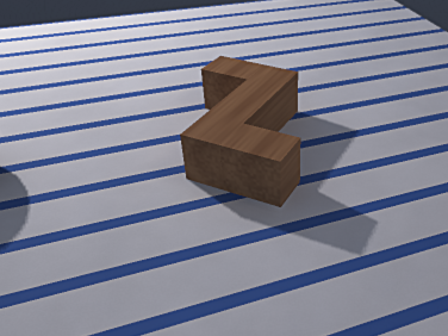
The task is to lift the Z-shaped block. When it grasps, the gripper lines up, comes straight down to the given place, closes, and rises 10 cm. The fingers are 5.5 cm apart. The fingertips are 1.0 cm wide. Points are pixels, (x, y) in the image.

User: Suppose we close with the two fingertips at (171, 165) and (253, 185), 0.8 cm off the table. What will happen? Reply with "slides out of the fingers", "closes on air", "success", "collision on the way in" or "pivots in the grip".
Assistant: collision on the way in
